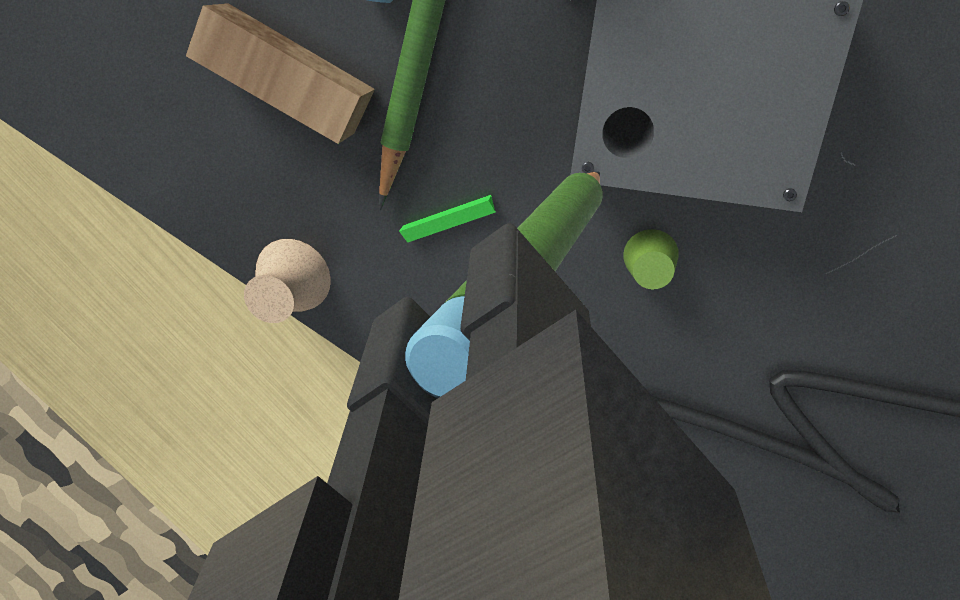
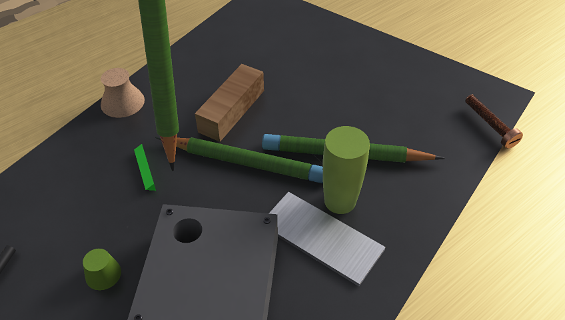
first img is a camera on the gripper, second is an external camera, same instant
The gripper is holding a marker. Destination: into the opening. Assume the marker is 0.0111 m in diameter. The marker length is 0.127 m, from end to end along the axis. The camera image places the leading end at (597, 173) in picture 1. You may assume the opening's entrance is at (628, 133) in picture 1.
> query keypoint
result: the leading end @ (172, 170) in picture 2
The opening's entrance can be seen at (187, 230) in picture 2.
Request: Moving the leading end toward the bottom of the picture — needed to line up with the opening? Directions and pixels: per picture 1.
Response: no
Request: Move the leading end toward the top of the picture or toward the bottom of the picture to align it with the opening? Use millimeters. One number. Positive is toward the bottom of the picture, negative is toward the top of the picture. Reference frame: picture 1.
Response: -3
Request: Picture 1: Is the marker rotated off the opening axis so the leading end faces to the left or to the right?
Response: right
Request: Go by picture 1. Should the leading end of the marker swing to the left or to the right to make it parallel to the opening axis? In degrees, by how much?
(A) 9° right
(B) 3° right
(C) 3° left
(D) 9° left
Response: D
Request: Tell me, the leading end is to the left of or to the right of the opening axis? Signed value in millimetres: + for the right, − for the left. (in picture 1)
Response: -10
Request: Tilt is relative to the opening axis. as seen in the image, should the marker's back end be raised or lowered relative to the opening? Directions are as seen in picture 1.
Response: it should be lowered.
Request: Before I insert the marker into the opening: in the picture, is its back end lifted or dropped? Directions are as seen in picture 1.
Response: Lifted
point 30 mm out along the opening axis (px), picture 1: (631, 152)
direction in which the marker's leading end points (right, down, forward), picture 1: [0.30, -0.35, 0.89]
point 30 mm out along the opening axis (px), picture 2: (180, 199)
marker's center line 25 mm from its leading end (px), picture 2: (168, 132)
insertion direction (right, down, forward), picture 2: [0.01, 0.65, 0.76]
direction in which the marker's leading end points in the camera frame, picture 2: [-0.03, 0.76, 0.65]
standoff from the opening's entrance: 43 mm
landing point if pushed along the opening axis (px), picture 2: (183, 216)
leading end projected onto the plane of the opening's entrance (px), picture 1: (598, 141)
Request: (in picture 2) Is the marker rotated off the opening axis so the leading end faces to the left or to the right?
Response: left
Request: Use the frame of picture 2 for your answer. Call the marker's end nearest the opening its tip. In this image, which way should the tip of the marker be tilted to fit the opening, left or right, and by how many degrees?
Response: Right, 5 degrees
